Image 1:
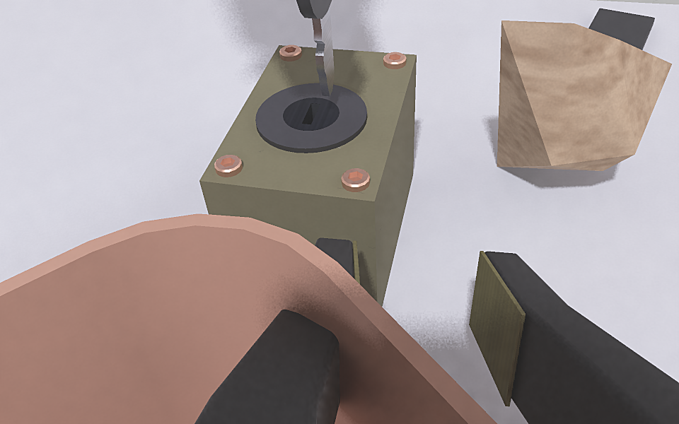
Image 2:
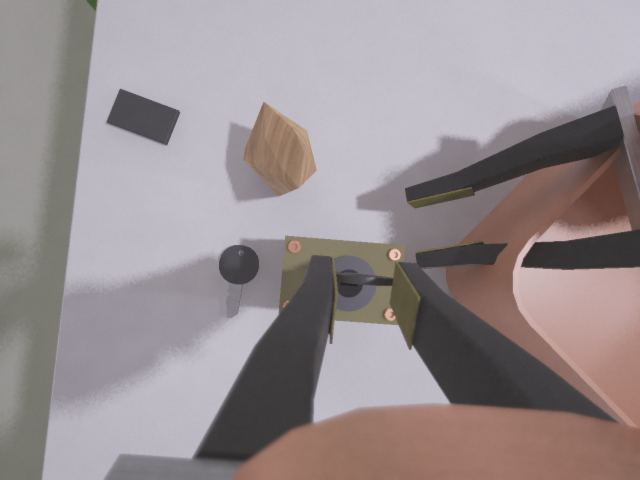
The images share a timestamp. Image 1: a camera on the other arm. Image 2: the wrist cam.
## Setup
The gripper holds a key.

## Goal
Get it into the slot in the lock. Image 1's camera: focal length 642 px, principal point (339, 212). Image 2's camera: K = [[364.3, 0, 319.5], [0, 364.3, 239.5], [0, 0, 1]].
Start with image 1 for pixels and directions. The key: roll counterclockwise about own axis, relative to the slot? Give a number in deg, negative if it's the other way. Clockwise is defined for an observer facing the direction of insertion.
0

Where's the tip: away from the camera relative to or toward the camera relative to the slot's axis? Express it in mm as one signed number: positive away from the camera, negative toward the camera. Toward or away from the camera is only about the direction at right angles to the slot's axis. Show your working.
Tip at (327, 93), slot at (311, 113)
Gap along the axis ≈ 7.0 mm
Pushed straight in, it lands at (329, 116)
Its miss has a component of 4.0 px toward the camera
Scale that way ≈ 2.25 px/mm
Offset = 4.0 / 2.25 = 1.8 mm
Final answer: -1.8
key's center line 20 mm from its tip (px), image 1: (321, 18)
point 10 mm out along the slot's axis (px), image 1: (307, 80)
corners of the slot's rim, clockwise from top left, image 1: (311, 103), (320, 104), (311, 124), (301, 123)
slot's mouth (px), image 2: (348, 283)
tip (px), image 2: (351, 274)
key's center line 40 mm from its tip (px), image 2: (363, 279)
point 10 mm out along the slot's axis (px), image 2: (351, 284)
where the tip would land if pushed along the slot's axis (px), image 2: (350, 274)
